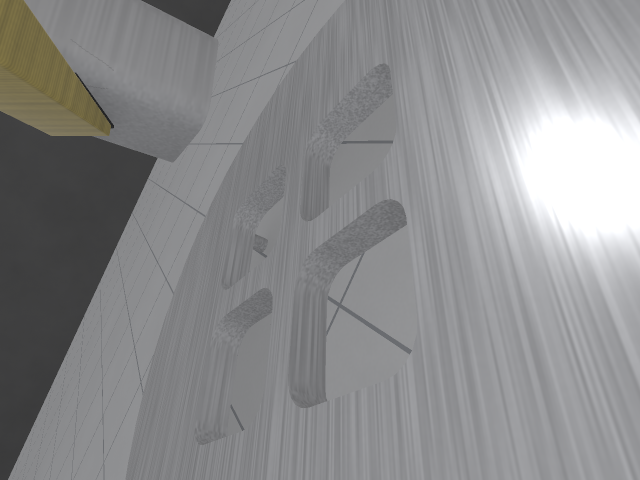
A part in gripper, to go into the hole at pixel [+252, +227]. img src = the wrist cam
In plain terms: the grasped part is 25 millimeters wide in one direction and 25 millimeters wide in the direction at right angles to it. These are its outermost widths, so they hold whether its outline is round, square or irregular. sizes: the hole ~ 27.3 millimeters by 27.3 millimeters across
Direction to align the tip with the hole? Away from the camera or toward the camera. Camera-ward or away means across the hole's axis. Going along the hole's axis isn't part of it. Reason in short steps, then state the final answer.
Tip at (193, 102), hole at (252, 227)
Gap along the axis ≈ 23.0 mm
Pushed straight in, it lands at (274, 147)
Its miss has a component of 15.8 px away from the camera
Scale that way ≈ 1.3 px/mm
Offset = 15.8 / 1.3 = 12.2 mm
Answer: toward
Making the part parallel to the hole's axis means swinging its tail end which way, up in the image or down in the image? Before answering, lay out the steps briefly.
Tip at (193, 102)
20 mm back along its center line: (104, 65)
If it were straight, that would be at (108, 55)
The difference has a component of 11.7 px down in the image
At about 4.62 px/mm, that's 11.7 / 4.62 = 2.5 mm
Its tail end leans asin(2.5 / 20) = 7° that way, so its tip points up in the image
Answer: up
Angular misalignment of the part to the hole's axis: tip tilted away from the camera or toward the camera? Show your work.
If it were straight, the part would be seen about 83° from end-on
It's seen about 77° from end-on
Its tail end leans 83 - 77 = 6° toward the camera, so its tip points away from the camera
Answer: away
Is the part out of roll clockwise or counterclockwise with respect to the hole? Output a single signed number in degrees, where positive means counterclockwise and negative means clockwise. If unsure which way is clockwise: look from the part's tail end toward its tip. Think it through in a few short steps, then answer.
Across its tip, its midline runs from (186, 147) to (199, 61)
Matched to the hole, that would run from (190, 141) to (195, 68)
So it's rolled about 11° clockwise
Answer: -11
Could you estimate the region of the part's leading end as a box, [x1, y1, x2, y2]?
[168, 30, 220, 169]
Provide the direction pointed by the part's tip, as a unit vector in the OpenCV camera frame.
[0.81, 0.23, 0.54]
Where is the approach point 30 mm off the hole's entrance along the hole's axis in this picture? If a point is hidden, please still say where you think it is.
(129, 172)
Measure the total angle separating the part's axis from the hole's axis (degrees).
9°
